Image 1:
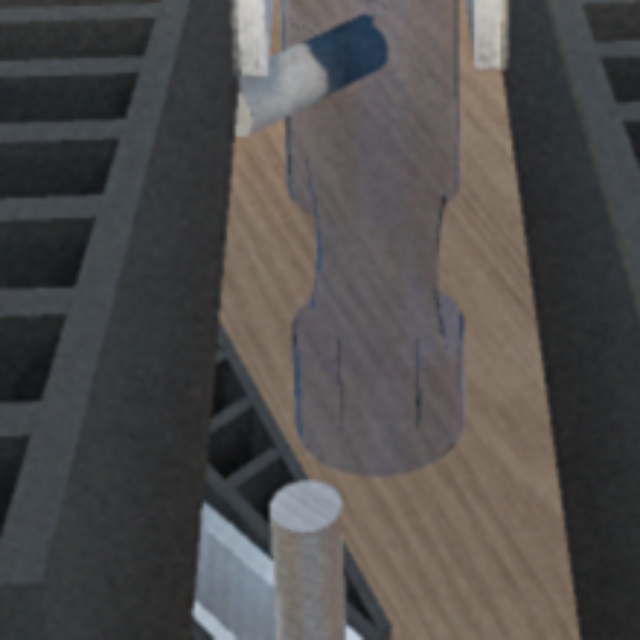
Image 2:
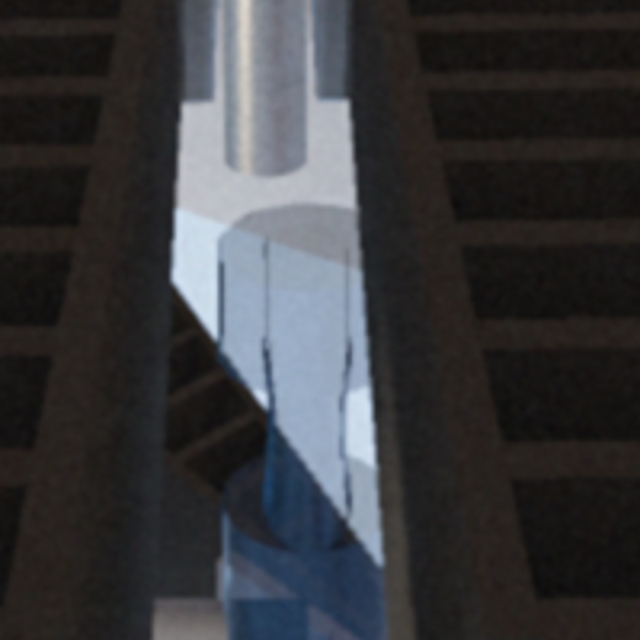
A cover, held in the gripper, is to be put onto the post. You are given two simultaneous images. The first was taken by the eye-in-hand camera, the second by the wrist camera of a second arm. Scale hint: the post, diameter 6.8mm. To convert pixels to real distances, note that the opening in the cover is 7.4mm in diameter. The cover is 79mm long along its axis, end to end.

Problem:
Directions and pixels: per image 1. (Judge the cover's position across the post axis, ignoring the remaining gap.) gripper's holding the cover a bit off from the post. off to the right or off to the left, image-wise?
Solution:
to the right

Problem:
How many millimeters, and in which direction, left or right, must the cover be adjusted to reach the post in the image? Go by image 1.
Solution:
7 mm, left

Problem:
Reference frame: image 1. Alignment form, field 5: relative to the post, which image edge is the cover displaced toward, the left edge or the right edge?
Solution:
Right edge

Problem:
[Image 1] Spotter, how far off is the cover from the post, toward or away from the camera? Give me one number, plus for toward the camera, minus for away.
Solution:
+3 mm

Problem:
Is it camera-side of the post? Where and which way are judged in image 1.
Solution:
Yes.
